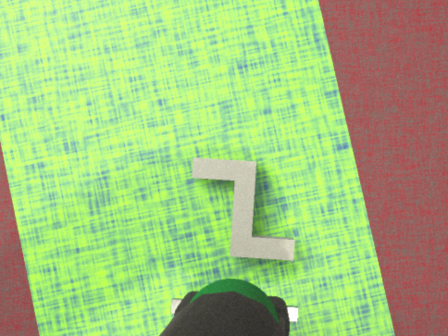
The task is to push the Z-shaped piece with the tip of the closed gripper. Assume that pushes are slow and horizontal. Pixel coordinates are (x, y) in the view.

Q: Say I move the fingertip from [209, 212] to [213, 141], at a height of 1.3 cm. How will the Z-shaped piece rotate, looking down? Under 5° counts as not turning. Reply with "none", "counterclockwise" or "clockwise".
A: clockwise

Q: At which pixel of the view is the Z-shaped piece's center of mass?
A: [243, 208]

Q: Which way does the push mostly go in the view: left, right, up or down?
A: up
